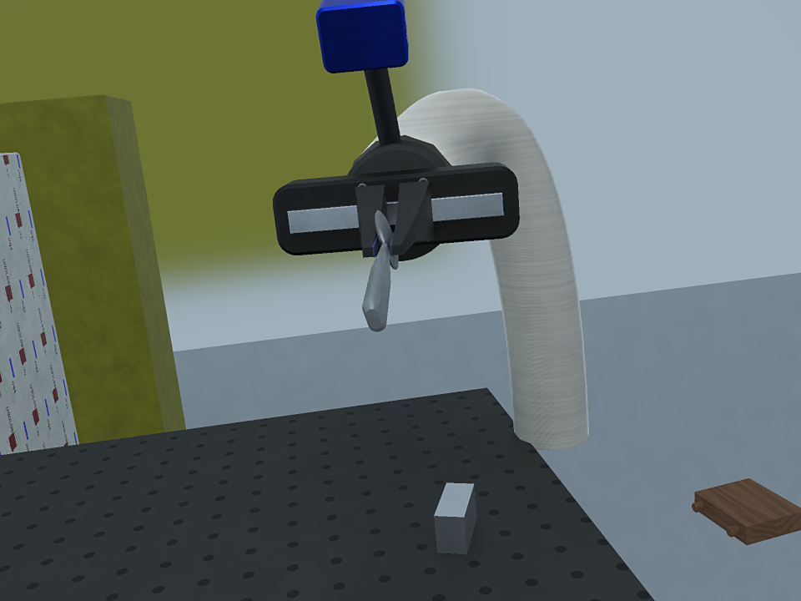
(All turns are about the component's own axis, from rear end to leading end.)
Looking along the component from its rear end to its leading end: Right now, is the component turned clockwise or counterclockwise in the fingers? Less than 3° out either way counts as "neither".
clockwise
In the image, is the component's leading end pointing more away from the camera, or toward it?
toward
